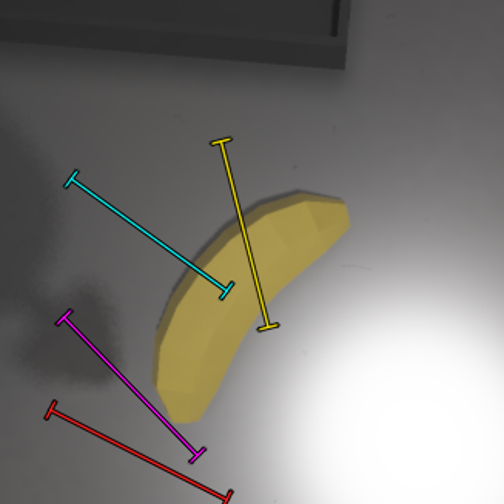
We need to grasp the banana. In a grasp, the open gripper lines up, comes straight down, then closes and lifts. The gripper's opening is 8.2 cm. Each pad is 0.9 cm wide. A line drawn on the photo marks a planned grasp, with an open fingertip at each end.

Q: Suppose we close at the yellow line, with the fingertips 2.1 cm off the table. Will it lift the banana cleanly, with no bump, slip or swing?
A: No.
